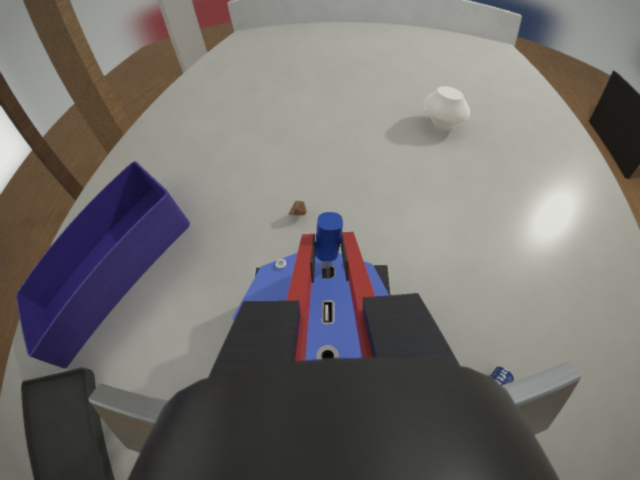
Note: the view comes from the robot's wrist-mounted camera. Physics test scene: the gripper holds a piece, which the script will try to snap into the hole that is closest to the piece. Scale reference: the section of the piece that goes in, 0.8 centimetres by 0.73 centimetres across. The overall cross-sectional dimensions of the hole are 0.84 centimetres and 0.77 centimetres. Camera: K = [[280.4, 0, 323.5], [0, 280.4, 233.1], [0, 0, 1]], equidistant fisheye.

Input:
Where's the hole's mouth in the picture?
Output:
(328, 272)
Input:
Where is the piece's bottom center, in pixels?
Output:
(326, 262)
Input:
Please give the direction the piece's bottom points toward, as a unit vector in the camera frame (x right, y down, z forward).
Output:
[-0.04, 0.54, 0.84]
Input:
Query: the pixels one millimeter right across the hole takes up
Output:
1.6
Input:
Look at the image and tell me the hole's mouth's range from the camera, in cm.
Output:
17.3 cm
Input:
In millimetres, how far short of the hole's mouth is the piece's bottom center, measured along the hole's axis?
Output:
2.6 mm
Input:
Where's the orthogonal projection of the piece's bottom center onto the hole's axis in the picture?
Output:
(328, 270)
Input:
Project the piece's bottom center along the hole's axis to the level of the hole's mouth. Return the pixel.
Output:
(326, 264)
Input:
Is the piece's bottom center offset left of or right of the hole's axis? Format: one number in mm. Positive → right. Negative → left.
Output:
-0.5
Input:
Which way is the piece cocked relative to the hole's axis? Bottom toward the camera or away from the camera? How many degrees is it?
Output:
1° away
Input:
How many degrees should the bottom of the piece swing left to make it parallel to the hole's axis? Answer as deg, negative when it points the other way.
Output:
-6
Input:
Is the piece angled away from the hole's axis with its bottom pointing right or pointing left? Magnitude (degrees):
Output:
6° left
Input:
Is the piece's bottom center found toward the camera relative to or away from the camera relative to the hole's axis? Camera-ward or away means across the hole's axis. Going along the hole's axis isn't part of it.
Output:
away
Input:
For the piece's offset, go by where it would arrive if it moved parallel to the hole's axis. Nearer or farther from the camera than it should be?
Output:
farther
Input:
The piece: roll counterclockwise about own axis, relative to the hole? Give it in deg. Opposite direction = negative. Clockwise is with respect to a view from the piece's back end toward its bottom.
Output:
3
